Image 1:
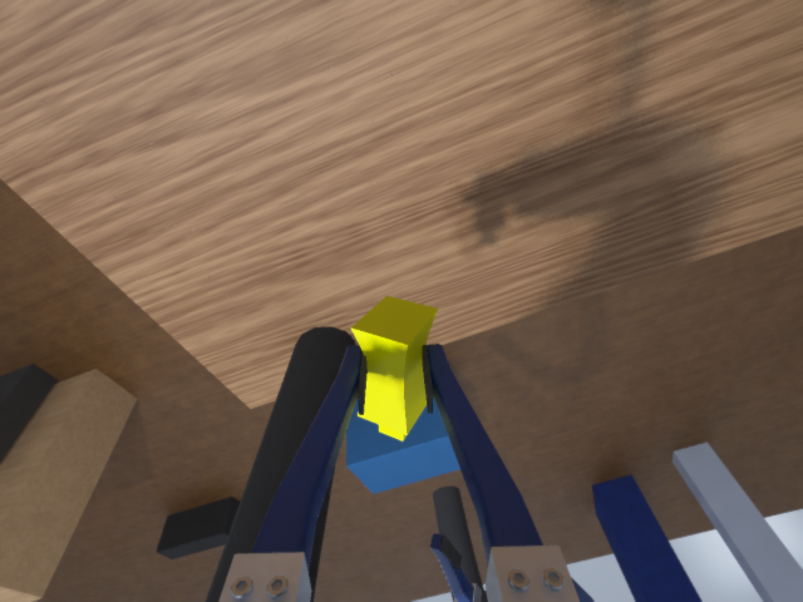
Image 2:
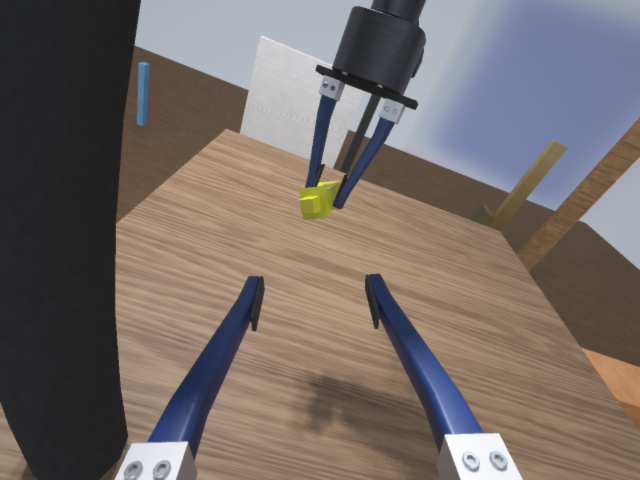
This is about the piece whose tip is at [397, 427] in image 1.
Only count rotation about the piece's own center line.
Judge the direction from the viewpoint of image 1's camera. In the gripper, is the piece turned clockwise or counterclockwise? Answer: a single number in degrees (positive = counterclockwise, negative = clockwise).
-28.5

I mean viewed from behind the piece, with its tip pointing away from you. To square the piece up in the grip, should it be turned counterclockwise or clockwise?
counterclockwise

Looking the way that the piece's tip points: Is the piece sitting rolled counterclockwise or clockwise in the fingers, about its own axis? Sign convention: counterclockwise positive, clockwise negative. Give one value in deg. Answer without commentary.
-28.5

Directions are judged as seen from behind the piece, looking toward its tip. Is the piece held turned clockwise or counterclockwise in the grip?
clockwise
